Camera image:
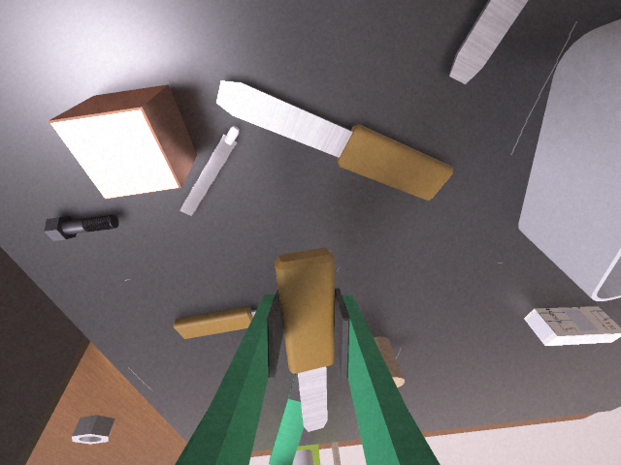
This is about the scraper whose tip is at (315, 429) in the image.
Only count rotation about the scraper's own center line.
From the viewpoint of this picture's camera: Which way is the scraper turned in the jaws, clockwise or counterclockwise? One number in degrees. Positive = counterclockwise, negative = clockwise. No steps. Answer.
13
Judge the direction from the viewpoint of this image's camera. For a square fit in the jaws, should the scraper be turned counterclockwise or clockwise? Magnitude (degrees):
clockwise, 13°
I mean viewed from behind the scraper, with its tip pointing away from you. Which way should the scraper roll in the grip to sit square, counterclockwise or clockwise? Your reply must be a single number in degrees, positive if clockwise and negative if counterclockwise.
13
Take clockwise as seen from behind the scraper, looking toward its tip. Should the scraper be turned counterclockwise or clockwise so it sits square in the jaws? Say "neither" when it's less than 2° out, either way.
clockwise
